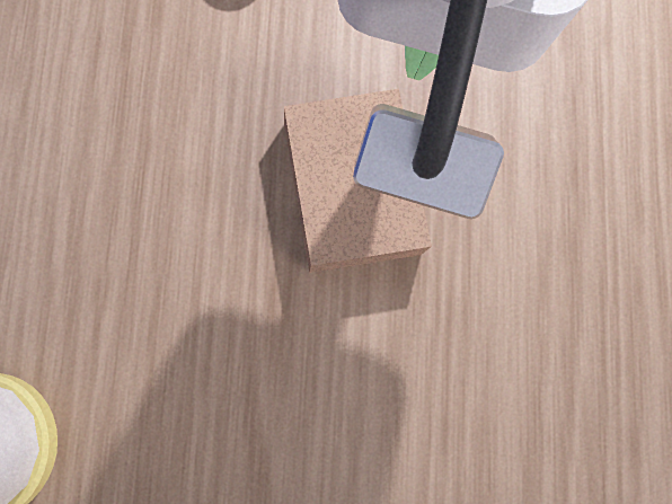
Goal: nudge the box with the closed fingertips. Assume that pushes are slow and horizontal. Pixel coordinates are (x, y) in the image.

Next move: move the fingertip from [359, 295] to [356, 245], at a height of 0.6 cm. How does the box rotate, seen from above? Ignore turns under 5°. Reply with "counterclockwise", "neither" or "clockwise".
neither
